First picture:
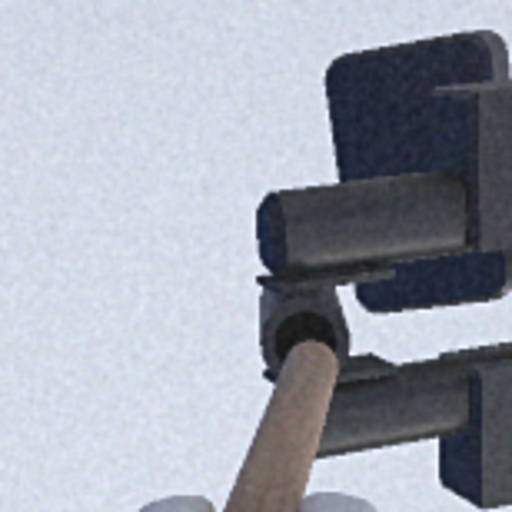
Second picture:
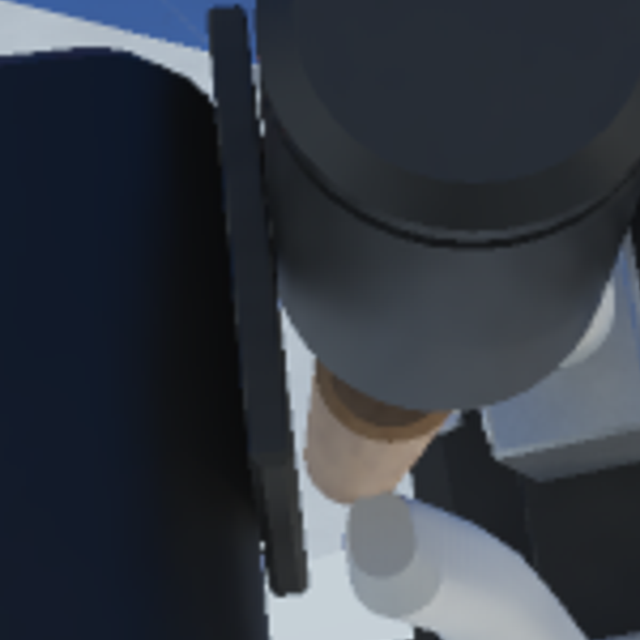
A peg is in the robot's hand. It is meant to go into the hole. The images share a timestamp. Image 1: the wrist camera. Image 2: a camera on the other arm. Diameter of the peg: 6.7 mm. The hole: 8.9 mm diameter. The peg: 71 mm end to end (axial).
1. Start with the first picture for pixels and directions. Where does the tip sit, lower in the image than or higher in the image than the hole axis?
higher

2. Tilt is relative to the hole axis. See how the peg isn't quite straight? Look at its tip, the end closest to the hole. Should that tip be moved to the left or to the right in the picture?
Left

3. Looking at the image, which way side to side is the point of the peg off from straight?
Right
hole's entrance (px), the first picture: [305, 342]
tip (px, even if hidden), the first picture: [311, 366]
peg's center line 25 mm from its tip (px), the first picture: [294, 417]
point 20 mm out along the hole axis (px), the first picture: [311, 375]
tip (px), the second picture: [391, 364]
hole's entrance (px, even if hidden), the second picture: [439, 244]
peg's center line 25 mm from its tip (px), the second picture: [374, 404]
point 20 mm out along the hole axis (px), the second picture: [424, 352]
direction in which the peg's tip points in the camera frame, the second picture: [-0.04, -0.21, -0.98]
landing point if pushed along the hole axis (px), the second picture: [401, 251]
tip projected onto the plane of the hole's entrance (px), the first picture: [305, 332]

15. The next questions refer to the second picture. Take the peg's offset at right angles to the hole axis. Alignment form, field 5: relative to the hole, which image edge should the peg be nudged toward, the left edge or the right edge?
Right edge

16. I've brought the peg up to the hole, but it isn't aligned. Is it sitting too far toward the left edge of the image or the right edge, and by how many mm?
The left edge, 1.4 mm
